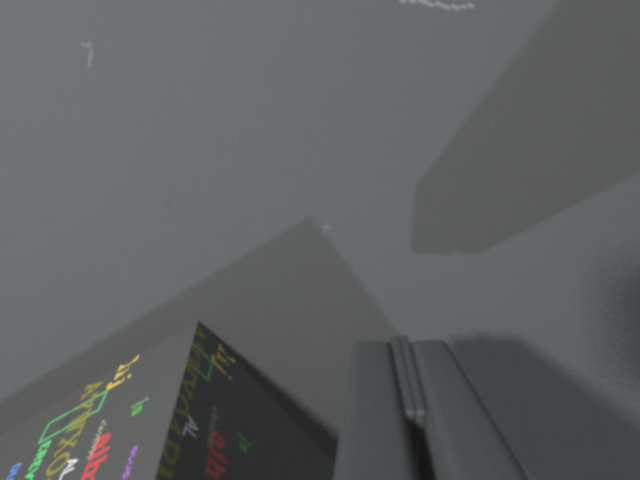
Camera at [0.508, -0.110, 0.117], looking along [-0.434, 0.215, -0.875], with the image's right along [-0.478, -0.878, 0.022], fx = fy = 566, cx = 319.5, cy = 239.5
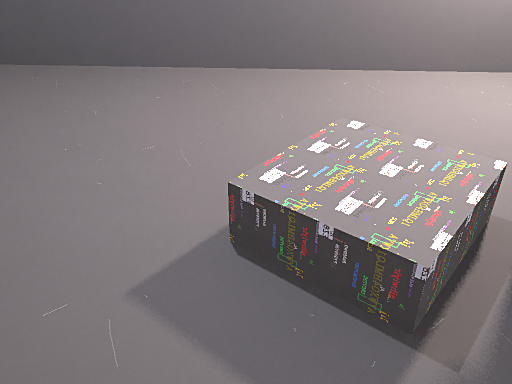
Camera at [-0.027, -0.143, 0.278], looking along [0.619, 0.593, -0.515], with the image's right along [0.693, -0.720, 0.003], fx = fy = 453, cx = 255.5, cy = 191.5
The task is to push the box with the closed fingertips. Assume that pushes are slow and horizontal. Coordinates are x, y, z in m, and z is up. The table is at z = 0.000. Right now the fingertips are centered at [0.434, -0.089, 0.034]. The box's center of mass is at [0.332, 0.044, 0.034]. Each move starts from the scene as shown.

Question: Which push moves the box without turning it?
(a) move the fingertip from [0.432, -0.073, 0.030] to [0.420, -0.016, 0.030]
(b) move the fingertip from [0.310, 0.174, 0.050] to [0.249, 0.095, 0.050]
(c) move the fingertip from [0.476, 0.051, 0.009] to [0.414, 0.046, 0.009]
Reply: (c)
